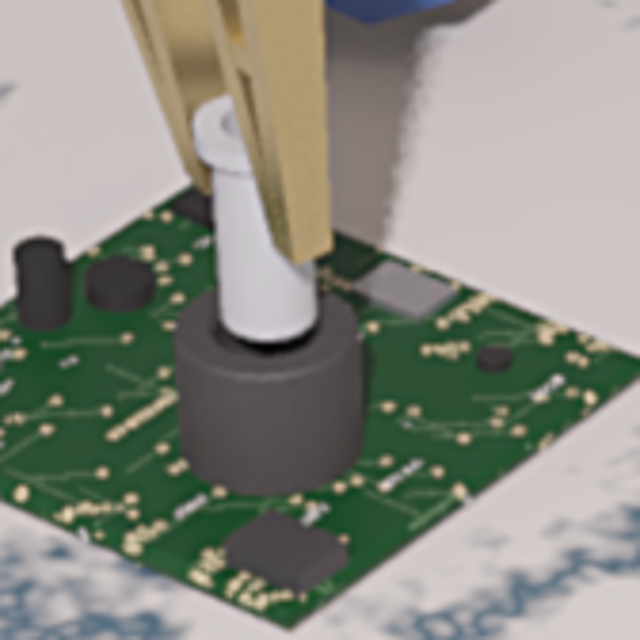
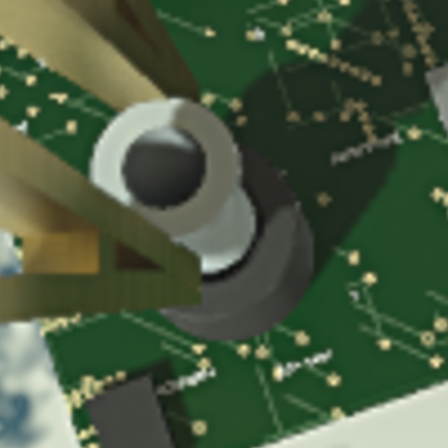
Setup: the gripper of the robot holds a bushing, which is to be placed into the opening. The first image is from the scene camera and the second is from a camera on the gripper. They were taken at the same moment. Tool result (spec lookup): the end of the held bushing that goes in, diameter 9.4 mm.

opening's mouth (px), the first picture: (265, 326)
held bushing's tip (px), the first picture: (269, 313)
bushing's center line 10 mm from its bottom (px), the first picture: (264, 228)
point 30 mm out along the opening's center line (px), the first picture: (250, 67)
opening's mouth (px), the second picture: (205, 227)
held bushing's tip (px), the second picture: (207, 224)
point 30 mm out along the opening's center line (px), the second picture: (143, 148)
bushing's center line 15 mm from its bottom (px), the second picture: (179, 188)
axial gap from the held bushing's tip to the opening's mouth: 1.4 mm
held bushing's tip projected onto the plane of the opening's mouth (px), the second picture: (210, 227)
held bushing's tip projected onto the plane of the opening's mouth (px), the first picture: (269, 324)
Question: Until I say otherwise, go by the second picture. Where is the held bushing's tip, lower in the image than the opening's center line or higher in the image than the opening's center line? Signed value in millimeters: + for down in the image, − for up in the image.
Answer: 0.0
